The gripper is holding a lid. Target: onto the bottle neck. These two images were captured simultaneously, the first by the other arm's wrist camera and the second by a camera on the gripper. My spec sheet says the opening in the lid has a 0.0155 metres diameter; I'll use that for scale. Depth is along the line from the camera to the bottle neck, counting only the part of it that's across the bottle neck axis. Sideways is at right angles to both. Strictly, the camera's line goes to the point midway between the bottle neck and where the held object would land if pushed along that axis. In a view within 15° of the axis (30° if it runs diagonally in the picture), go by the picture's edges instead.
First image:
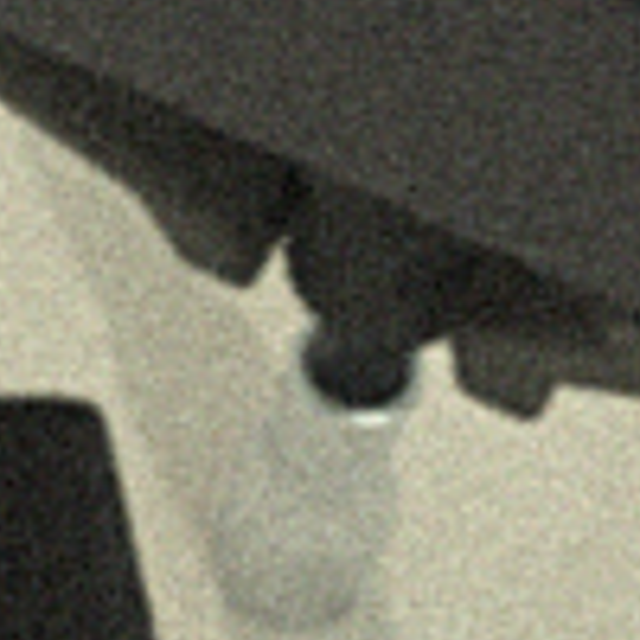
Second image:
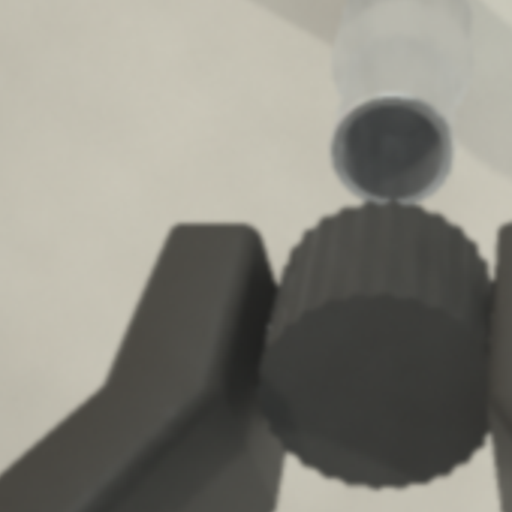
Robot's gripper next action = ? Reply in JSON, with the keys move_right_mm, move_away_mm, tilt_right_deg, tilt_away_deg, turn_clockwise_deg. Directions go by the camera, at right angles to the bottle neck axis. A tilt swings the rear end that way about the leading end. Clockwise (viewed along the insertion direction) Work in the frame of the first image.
{"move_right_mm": 0.4, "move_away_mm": 3.3, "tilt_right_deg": 0, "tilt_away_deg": 0, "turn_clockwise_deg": 0}
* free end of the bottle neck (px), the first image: [358, 361]
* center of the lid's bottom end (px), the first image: [388, 258]
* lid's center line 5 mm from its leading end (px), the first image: [398, 230]
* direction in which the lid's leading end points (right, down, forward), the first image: [0.00, 0.44, 0.90]
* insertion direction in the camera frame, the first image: [0.00, 0.44, 0.90]
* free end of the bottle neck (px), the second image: [392, 153]
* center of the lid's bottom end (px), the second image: [387, 296]
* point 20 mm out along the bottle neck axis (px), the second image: [383, 239]
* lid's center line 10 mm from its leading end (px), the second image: [382, 357]
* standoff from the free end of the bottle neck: 25.1 mm
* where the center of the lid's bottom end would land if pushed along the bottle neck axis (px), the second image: [397, 179]
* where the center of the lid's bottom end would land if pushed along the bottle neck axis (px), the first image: [345, 386]
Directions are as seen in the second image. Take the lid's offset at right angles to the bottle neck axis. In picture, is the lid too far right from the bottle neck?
Yes
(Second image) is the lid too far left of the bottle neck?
no
